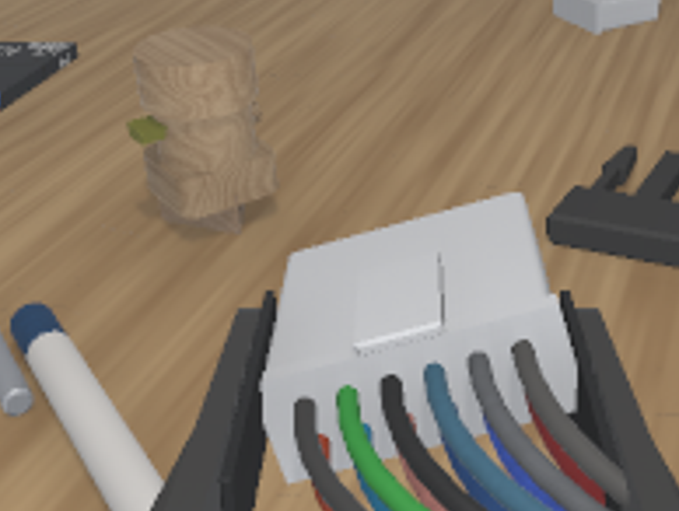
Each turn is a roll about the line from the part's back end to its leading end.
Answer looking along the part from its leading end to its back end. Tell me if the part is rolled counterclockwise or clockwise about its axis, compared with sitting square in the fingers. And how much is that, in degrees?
17° clockwise
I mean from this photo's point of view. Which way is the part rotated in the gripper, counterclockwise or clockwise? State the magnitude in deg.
17° counterclockwise
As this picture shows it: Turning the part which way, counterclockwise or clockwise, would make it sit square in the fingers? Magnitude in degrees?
17° clockwise
